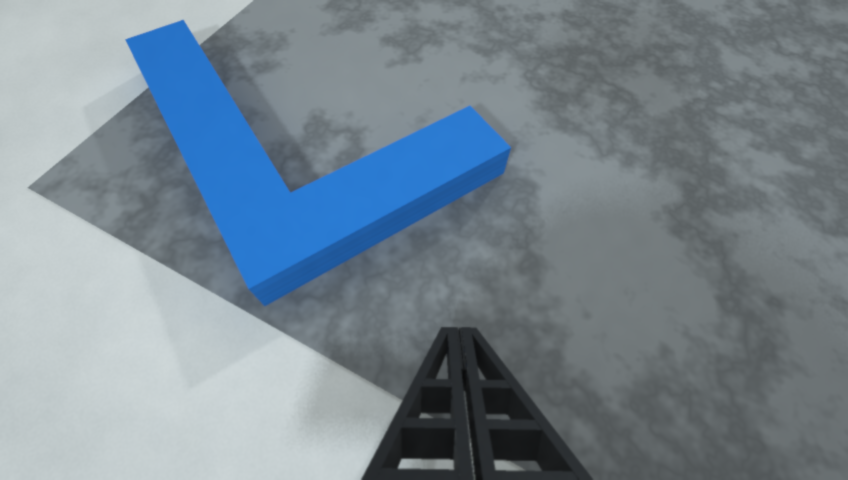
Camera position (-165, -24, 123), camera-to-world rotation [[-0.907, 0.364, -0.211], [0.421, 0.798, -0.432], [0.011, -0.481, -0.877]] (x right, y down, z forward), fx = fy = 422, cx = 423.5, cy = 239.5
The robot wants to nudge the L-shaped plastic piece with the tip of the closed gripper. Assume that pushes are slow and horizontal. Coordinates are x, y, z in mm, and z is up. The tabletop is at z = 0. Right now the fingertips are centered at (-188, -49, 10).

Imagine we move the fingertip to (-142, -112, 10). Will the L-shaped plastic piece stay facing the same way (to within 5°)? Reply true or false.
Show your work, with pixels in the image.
The push goes from (458, 337) to (235, 217).
In the image, it goes mostly left.
The center of mass is at (282, 155). Projected to the push's height, it's at (280, 150).
The push's line passes below the center of mass.
Pushing left, below the center of mass, turns it clockwise.
Answer: false
